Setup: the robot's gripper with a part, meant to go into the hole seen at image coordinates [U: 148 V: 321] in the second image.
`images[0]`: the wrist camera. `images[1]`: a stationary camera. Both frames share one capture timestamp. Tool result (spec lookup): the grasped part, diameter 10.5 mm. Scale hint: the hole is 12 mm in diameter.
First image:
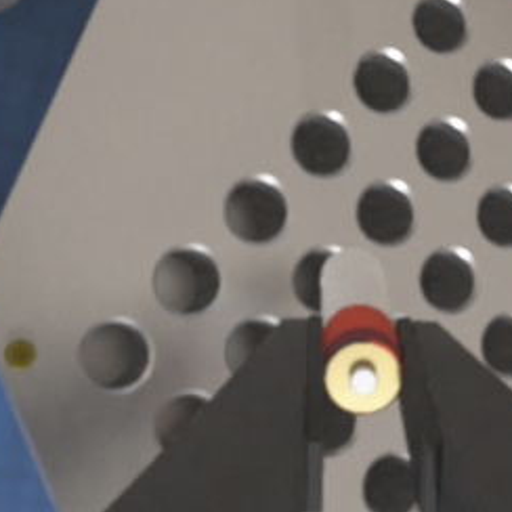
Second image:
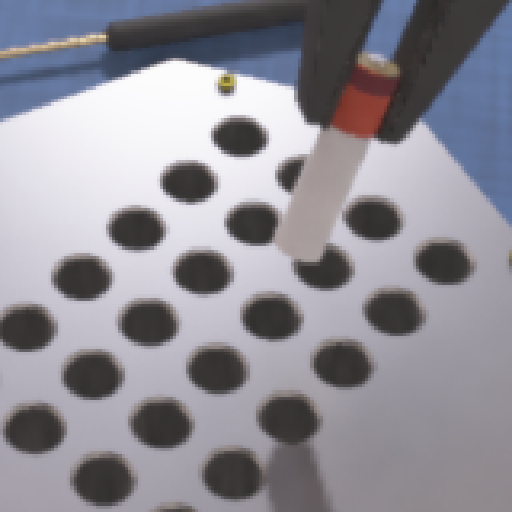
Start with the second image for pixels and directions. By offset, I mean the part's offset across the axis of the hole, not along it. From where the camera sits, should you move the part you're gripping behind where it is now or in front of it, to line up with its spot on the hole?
In front
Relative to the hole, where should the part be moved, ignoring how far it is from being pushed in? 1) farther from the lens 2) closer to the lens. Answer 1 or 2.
2
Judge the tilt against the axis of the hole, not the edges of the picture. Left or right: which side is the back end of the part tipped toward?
Right
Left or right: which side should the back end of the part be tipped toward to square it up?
Left
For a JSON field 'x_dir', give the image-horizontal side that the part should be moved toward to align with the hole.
left
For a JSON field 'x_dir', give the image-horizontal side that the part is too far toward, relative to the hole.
right
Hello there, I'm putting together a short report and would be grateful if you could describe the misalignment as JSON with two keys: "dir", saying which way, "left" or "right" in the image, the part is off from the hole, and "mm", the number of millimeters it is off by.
{"dir": "right", "mm": 29}
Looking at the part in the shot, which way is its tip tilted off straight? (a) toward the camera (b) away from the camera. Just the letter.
a
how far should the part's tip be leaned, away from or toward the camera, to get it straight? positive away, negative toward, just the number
+24.7°
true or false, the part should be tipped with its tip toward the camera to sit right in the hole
false
